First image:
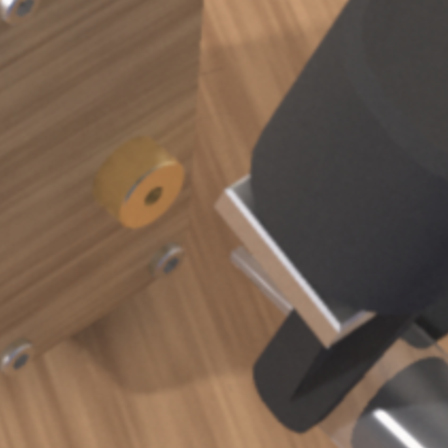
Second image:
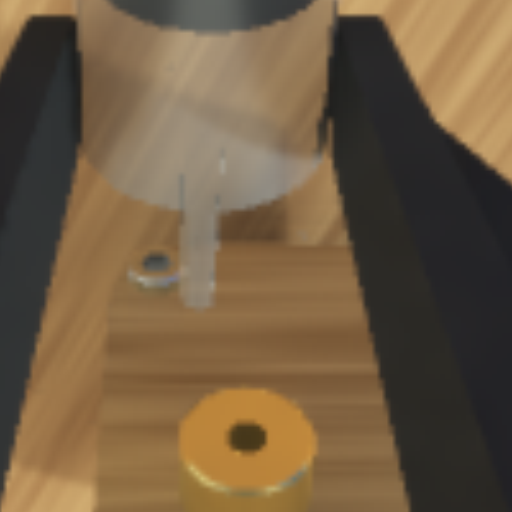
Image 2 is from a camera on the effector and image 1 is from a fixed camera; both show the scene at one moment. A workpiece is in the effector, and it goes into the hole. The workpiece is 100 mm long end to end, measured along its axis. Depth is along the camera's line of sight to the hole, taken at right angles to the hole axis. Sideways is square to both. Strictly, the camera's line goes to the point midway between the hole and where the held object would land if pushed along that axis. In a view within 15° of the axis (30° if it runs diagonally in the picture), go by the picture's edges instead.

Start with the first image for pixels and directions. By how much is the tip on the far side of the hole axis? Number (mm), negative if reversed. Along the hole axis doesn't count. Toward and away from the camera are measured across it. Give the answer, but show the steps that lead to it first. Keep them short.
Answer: The first image: tip at [237, 253], hole at [153, 196]
The second image: tip at [197, 298], hole at [246, 437]
Let g be the gap along the axis, d the offset away from the first image's camera, and s the offset downward in the first image
s ≈ -2.2 mm
In the first image it looks 16.0 mm out along the axis: 0.88 g + 0.47 d = 16.0
In the second image it looks -5.1 mm across the axis (right is positive): -0.54 d + 0.84 s = -5.1
Solving: g = 15.0 mm, d = 6.0 mm
So: 6.0
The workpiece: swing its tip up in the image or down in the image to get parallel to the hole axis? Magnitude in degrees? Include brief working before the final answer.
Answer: Tip at [237, 253]
30 mm back along its center line: [364, 373]
If it were straight, that would be at [366, 371]
The difference has a component of 2.9 px down in the image
At about 6.44 px/mm, that's 2.9 / 6.44 = 0.5 mm
Its tail end leans asin(0.5 / 30) = 1° that way, so its tip points up in the image
So: 1 degree down
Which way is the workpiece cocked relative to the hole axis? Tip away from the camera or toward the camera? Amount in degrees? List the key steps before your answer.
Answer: If it were straight, the workpiece would be seen about 64° from end-on
It's seen about 63° from end-on
Its tail end leans 64 - 63 = 1° toward the camera, so its tip points away from the camera
So: 1 degree away
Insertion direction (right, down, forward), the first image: [-0.59, -0.57, 0.58]
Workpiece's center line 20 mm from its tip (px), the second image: [202, 135]
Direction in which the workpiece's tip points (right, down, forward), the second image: [-0.02, 0.83, 0.55]
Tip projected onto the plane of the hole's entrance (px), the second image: [197, 404]
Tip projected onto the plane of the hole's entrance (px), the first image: [175, 198]
